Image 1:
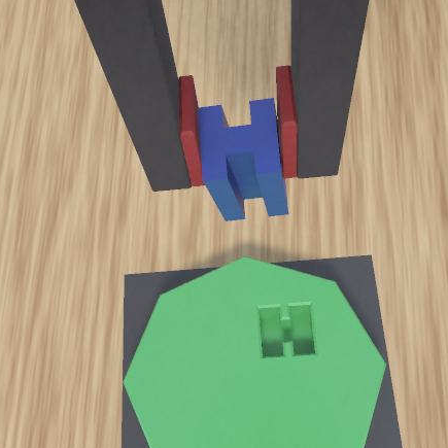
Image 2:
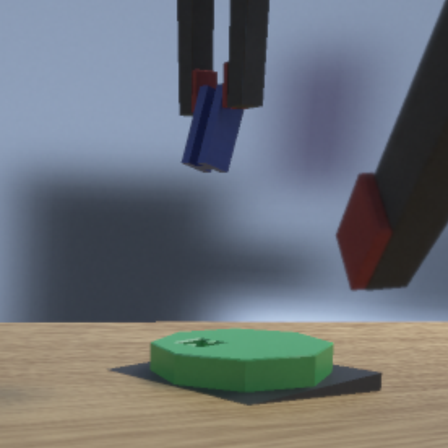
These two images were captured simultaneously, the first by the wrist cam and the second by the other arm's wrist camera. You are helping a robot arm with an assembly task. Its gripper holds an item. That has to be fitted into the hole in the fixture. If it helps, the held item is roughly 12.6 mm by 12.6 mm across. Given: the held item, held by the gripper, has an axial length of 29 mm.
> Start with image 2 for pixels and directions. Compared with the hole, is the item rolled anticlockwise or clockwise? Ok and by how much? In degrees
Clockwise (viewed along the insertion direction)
0°
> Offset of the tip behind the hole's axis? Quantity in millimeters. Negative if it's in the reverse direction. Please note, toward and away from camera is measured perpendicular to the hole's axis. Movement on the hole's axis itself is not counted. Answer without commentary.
-7
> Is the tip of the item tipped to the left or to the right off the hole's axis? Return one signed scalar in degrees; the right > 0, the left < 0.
-14
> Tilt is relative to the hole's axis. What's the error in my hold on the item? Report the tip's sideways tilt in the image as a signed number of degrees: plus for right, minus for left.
-14°
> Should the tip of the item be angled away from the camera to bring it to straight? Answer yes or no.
yes
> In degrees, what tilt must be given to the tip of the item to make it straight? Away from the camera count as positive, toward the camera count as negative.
+9°
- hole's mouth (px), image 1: x=286, y=329
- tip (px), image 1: x=254, y=187
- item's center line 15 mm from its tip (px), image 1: x=246, y=164
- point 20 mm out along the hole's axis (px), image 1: x=285, y=301
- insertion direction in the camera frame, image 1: [0.11, 0.46, 0.88]
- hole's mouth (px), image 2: x=200, y=342
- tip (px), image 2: x=204, y=167
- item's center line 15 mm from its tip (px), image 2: x=214, y=127
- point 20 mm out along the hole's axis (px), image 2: x=201, y=292
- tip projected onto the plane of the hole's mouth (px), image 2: x=201, y=345
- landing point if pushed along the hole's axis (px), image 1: x=265, y=314
